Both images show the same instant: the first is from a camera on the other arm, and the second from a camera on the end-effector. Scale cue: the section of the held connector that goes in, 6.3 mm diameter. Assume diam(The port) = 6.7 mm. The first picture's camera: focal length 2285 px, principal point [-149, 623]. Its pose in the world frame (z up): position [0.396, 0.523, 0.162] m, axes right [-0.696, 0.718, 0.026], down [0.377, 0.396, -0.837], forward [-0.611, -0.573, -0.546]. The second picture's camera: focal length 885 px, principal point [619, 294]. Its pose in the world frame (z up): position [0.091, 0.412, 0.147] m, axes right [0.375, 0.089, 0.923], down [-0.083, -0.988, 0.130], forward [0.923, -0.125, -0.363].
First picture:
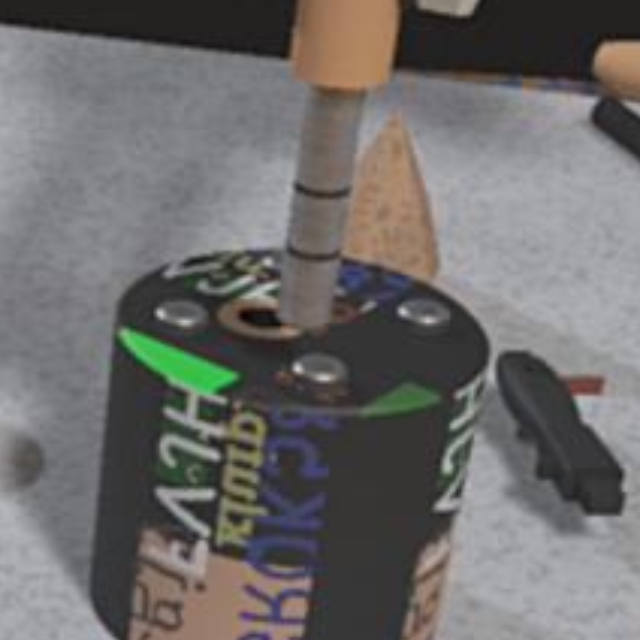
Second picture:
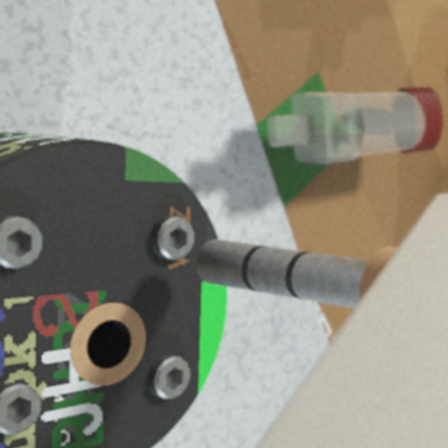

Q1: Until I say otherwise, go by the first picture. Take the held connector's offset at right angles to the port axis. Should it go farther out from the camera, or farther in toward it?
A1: Farther out from the camera, 14.6 mm.

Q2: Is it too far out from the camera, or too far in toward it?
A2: Too far in toward the camera, 14.6 mm.

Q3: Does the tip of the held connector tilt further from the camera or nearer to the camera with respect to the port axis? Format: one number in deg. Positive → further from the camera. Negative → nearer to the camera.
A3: 0

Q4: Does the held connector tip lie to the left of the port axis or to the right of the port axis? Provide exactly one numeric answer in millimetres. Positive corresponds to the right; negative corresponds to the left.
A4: 4.5
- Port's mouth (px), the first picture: [263, 317]
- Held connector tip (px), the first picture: [302, 322]
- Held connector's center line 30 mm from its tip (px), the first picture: [339, 71]
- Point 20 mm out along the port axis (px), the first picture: [284, 164]
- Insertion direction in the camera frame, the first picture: [-0.03, 0.84, 0.55]
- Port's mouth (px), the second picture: [109, 344]
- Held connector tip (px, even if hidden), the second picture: [209, 260]
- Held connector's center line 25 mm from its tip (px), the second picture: [354, 283]
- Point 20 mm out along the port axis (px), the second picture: [222, 368]
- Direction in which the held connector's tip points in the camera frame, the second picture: [-0.92, -0.13, 0.36]
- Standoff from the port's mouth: 6.7 mm
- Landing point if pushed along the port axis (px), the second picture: [174, 255]
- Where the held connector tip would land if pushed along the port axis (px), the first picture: [294, 374]

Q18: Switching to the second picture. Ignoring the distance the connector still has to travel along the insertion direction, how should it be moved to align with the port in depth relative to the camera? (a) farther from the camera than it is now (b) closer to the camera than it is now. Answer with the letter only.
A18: b

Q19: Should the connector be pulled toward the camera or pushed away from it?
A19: pulled
